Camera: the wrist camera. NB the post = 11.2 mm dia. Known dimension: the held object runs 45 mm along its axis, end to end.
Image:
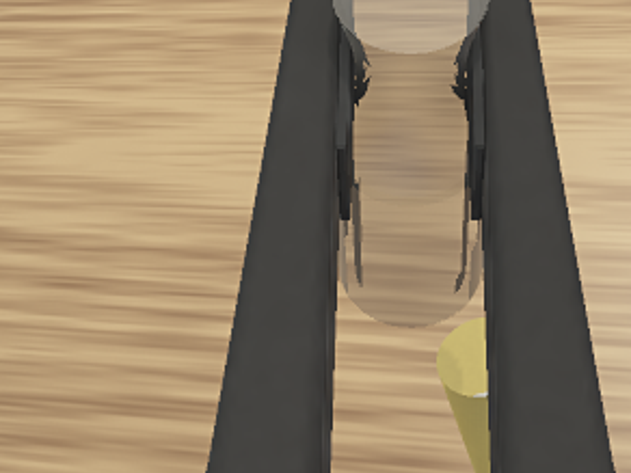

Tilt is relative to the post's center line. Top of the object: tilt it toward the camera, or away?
Away
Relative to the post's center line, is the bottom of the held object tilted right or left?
Left
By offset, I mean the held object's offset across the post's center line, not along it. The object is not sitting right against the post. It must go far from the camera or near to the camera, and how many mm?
Far from the camera, by 1 mm.
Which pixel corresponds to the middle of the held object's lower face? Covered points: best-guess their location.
(410, 263)
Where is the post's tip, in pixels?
(483, 355)
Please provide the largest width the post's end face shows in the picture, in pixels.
96 px
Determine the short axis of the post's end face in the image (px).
77 px
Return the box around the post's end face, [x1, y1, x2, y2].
[436, 316, 530, 396]
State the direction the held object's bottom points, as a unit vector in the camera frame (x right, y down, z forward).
[0.00, 0.69, 0.72]
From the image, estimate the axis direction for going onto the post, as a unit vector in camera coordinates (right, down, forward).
[0.24, 0.80, 0.56]
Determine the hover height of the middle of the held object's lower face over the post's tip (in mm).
19 mm
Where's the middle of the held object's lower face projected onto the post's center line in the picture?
(445, 243)
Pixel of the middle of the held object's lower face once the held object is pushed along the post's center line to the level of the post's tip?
(450, 375)
